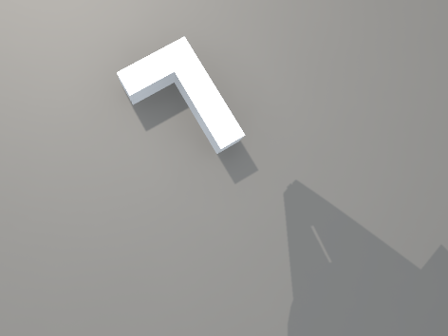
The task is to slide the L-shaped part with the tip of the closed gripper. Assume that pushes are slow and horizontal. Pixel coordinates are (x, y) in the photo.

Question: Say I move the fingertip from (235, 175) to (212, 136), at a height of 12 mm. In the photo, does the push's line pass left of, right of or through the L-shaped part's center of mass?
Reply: Through it

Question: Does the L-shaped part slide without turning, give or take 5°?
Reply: Yes.
